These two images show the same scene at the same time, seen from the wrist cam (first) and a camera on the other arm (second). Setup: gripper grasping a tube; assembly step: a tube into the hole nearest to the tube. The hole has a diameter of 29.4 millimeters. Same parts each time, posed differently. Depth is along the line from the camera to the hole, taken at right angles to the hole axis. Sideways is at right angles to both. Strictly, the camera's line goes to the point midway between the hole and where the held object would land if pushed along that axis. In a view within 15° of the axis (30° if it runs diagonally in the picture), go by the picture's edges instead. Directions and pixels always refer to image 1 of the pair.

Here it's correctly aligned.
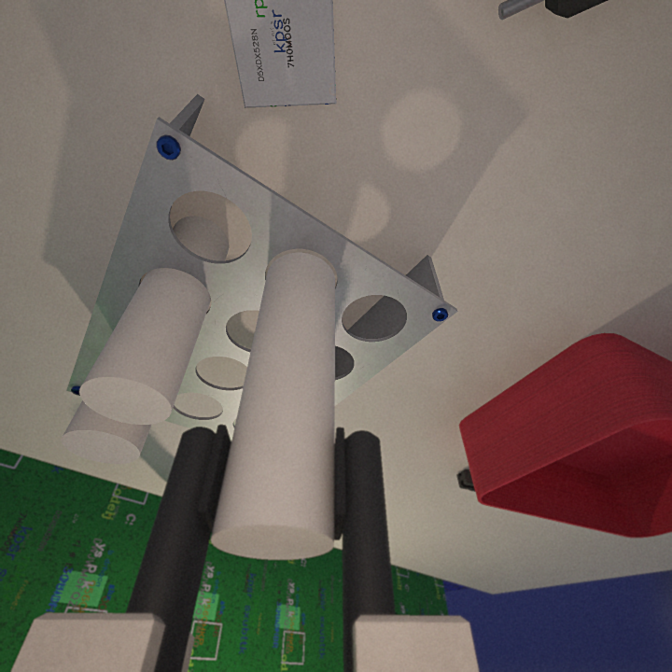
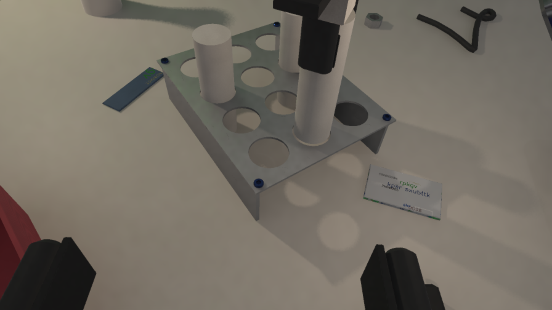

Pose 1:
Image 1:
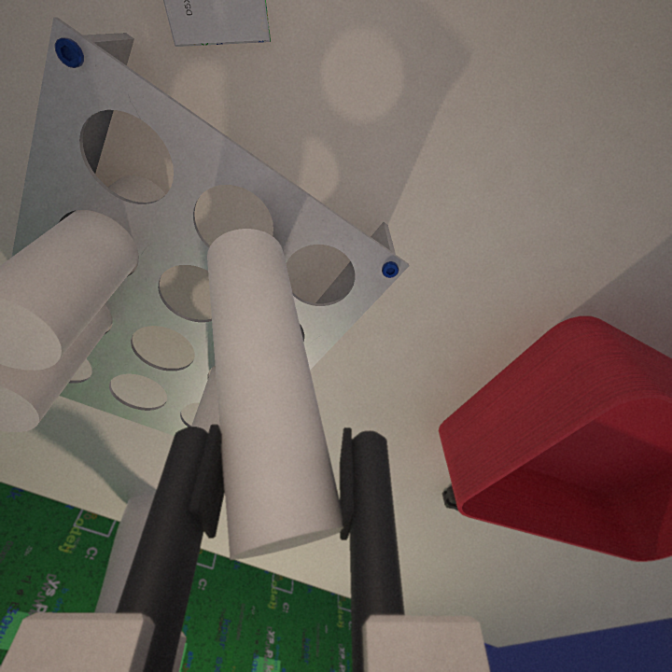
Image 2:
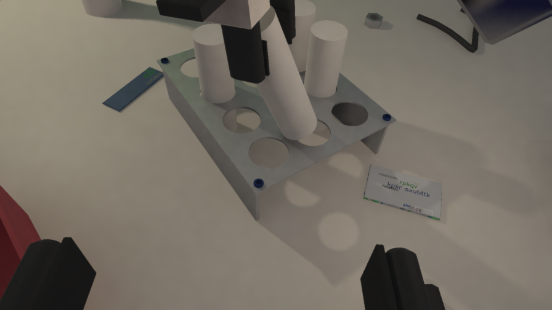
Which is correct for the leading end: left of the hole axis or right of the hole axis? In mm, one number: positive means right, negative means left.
+8.3
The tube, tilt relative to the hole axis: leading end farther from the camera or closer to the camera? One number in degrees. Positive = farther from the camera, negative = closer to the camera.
-8
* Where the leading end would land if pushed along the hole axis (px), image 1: (249, 247)

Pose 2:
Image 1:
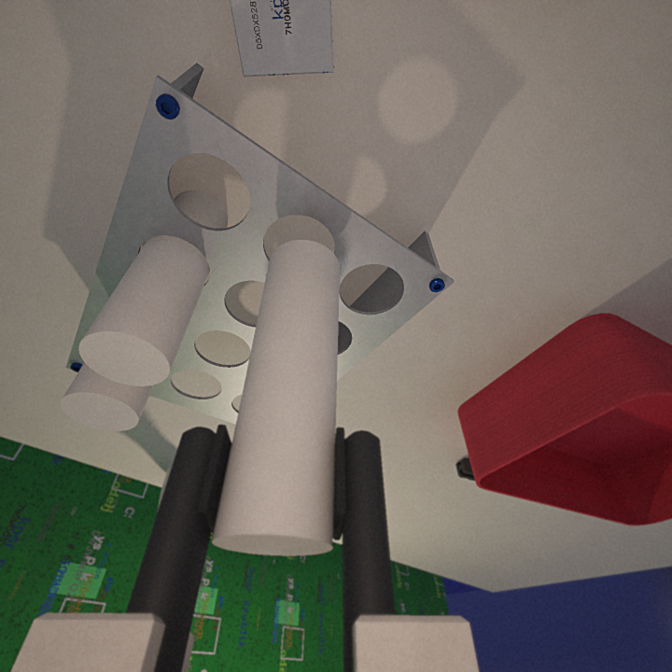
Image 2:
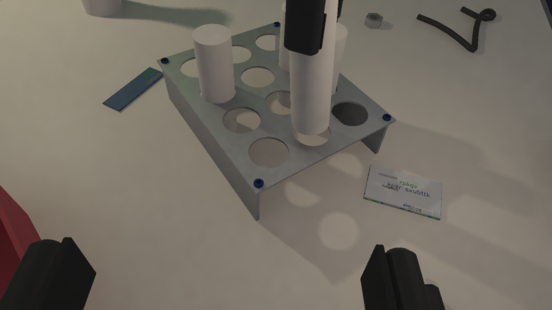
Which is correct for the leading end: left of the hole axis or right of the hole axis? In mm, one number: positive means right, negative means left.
+3.1
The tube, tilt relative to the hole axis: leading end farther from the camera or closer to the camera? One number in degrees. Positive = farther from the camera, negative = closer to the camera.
-6
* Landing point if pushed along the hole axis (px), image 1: (306, 251)

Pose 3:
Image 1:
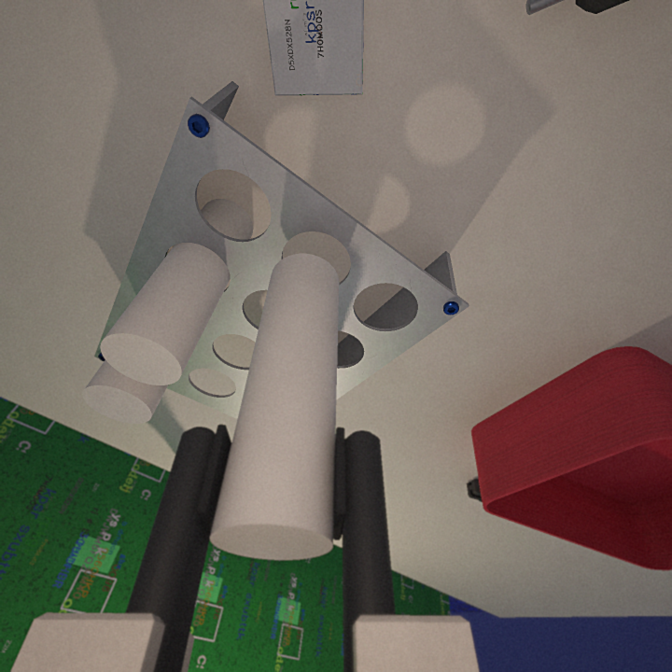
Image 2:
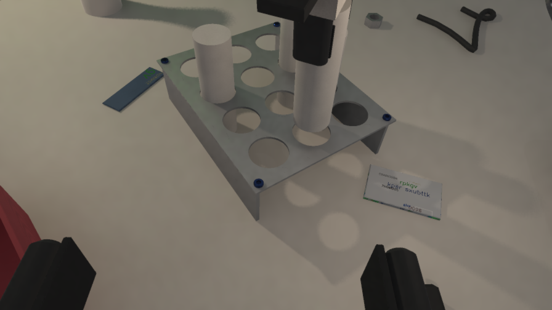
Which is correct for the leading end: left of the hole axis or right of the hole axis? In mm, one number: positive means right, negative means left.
-2.4
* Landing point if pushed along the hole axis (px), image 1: (309, 266)
